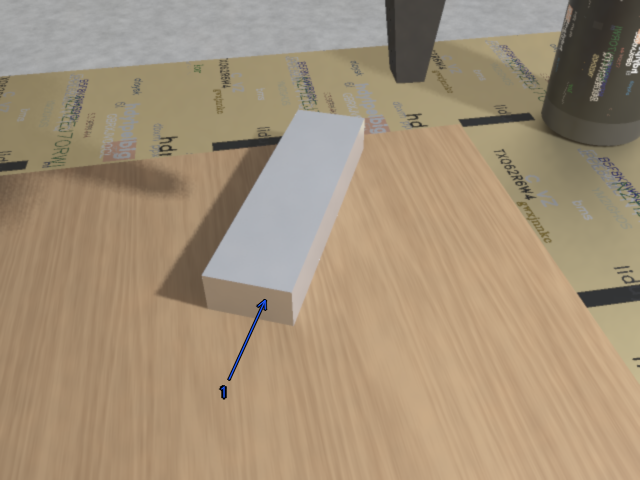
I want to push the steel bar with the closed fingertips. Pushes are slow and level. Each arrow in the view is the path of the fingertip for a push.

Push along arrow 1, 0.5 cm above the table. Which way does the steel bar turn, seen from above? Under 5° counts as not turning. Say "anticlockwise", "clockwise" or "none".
none
